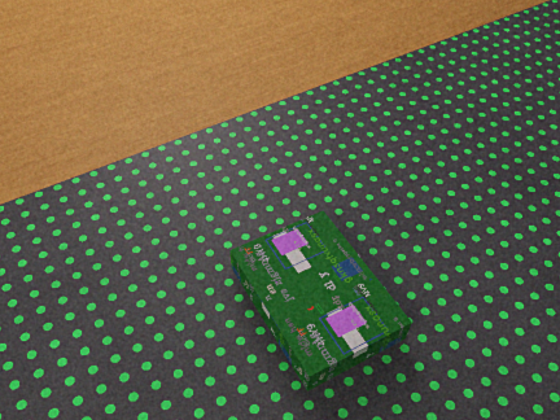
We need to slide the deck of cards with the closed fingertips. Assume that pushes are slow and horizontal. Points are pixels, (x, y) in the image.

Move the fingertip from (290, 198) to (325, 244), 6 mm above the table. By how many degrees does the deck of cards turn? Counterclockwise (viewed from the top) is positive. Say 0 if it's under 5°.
-9
